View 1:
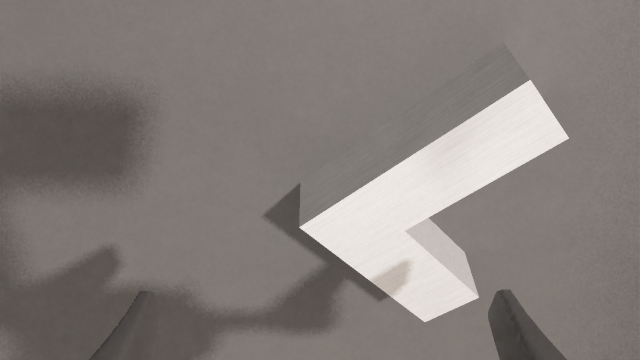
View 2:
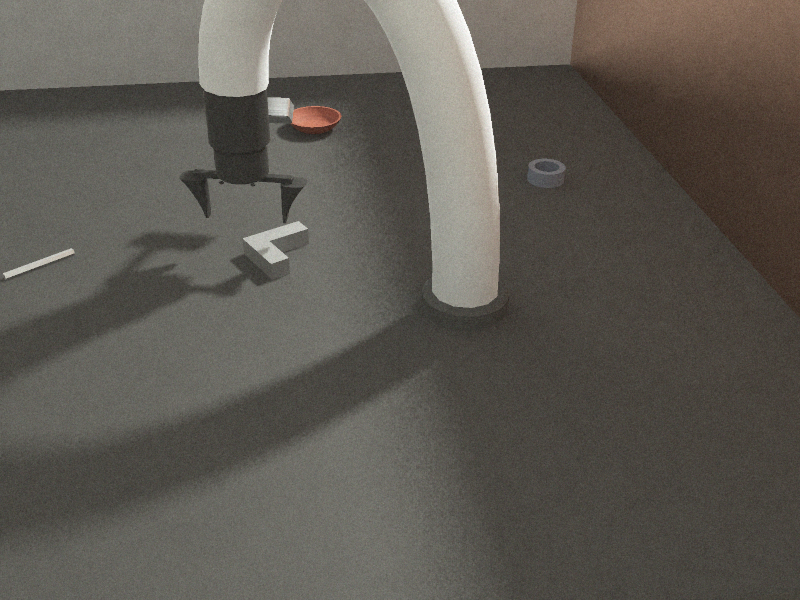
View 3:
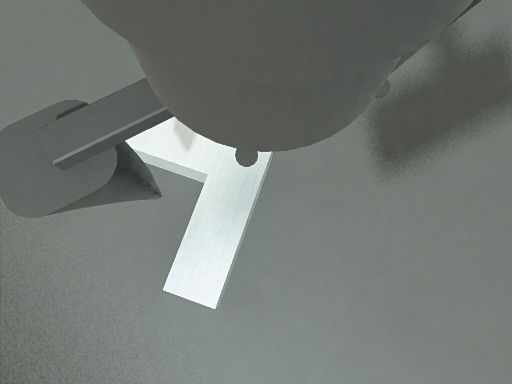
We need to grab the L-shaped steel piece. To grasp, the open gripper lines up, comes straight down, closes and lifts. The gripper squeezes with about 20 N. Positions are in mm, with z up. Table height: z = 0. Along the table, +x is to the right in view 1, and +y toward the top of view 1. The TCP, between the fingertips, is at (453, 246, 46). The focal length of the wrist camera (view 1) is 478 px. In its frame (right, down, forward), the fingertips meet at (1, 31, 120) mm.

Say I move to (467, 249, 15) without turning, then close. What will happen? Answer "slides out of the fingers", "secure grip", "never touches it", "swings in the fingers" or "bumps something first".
secure grip
